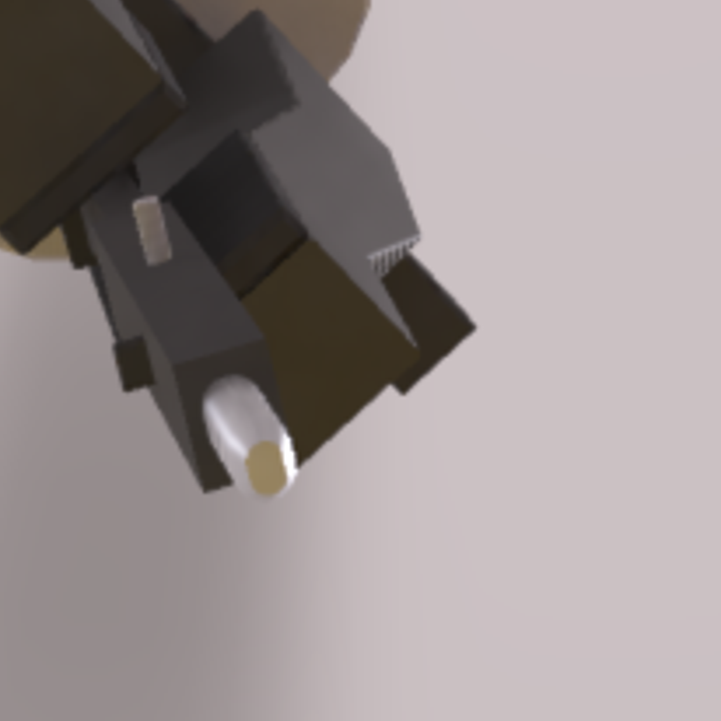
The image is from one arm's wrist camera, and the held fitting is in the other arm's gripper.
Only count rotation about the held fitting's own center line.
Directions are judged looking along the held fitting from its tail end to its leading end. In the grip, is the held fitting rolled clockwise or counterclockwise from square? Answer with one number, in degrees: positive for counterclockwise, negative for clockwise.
28.4

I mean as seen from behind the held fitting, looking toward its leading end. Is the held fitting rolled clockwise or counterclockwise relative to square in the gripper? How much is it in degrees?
Counterclockwise, 28.4°

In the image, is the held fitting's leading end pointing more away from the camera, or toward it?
Toward

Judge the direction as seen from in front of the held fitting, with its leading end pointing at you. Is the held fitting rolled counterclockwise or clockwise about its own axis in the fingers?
Clockwise

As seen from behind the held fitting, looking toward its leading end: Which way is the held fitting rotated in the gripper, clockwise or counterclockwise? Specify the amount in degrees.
Counterclockwise, 28.4°
